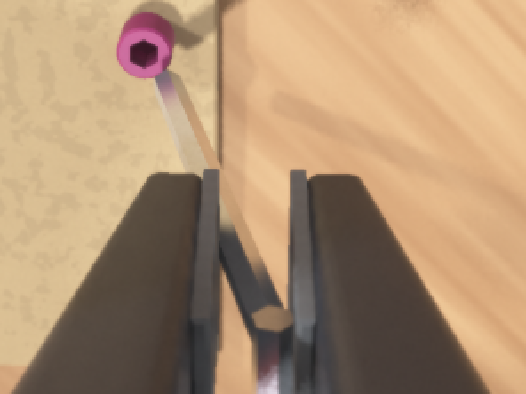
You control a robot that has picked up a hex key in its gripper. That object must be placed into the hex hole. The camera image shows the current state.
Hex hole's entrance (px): (144, 54)
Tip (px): (166, 82)
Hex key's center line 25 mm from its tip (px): (198, 159)
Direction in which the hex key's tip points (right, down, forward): [-0.24, -0.33, 0.92]
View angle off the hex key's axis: 25 degrees
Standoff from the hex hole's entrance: 2.8 mm
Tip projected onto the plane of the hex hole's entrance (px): (168, 74)
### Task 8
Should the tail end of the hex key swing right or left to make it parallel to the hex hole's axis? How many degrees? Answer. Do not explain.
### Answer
13 degrees left
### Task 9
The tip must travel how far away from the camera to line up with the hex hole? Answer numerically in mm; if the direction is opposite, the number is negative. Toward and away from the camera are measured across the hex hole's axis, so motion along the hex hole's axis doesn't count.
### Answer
-2.4
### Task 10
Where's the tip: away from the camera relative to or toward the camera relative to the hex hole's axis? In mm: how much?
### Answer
2.4 mm away
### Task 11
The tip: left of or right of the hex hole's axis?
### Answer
Right
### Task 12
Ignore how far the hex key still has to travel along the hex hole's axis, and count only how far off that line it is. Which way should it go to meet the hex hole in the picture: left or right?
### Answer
Left
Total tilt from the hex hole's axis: 14 degrees
